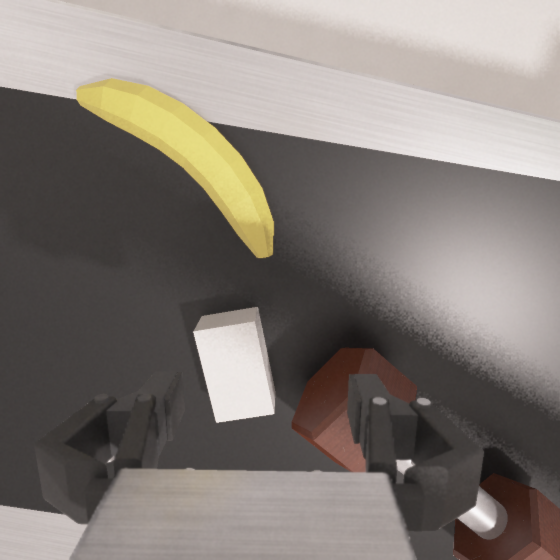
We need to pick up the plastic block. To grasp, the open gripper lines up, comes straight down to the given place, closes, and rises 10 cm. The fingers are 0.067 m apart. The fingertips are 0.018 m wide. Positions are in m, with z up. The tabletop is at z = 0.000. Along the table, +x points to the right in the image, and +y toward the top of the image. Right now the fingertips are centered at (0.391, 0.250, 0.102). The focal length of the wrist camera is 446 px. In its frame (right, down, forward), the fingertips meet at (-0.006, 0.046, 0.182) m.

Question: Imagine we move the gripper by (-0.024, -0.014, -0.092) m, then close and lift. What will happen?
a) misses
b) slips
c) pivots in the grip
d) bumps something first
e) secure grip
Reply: e

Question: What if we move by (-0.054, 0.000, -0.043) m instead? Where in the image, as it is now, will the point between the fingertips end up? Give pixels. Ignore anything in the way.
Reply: (162, 347)

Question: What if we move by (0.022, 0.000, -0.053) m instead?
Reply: (313, 341)

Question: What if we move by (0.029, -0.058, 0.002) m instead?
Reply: (332, 514)

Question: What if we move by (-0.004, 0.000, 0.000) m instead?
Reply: (256, 392)

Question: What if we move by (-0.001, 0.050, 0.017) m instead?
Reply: (257, 285)

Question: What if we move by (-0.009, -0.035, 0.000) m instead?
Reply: (244, 465)

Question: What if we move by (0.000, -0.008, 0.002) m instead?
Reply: (265, 411)

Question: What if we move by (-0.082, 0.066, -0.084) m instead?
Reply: (123, 205)
